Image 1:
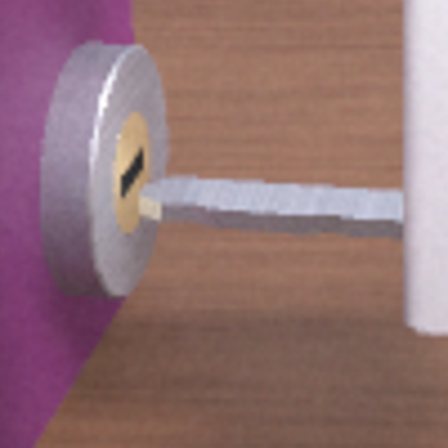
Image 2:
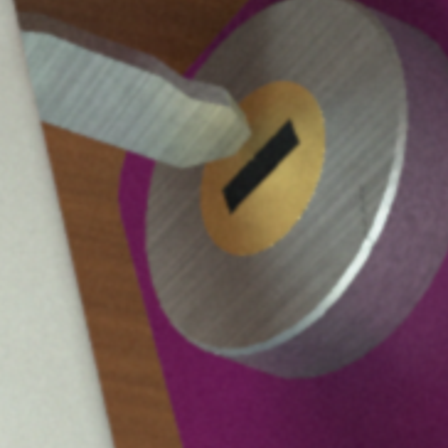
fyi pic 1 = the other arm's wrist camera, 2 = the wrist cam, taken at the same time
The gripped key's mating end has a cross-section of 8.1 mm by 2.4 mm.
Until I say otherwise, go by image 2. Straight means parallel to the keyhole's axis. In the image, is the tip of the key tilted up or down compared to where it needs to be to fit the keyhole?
up
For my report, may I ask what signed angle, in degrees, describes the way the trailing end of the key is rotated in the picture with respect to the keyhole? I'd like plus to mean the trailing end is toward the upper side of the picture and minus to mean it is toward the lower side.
-3°
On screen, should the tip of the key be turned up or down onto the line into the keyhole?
down
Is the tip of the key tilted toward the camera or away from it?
toward
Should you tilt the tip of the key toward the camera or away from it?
away
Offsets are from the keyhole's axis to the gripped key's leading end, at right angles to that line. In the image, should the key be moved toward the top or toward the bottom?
Bottom
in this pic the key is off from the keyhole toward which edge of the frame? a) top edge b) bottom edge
a
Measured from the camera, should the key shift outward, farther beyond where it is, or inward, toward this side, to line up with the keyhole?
Inward
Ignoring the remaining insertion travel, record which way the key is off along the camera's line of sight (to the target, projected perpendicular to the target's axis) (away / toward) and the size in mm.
Away, 2.9 mm
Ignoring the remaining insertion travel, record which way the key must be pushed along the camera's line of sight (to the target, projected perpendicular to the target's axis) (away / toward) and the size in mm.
Toward, 2.9 mm
